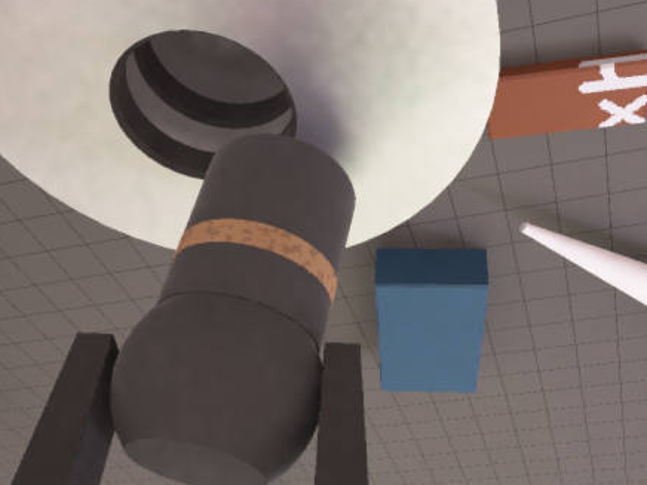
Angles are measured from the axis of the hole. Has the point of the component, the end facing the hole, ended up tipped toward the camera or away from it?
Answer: Toward the camera

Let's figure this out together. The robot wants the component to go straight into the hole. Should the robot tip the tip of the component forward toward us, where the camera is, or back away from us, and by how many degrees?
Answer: Back away from us, 9 degrees.

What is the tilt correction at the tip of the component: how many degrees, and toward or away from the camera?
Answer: 9° away from the camera

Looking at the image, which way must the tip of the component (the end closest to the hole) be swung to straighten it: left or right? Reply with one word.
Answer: left

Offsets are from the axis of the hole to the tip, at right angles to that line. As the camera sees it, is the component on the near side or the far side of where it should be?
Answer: the far side

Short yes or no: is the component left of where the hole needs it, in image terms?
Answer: No

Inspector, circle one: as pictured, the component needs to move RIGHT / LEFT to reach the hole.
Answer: Left

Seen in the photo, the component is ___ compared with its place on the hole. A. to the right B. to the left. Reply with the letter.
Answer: A
